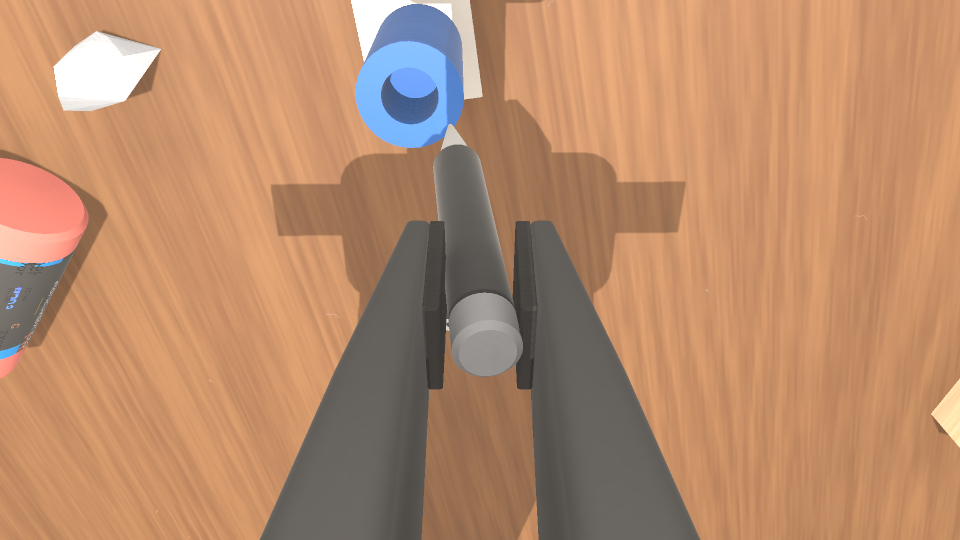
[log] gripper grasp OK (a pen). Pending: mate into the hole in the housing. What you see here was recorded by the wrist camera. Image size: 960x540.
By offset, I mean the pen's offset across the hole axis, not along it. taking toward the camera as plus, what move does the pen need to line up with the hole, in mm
+5 mm

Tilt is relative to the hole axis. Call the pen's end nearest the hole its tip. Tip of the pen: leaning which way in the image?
Left

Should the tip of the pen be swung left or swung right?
It should be swung right.

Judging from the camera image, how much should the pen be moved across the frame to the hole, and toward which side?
11 mm toward the left

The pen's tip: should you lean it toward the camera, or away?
away
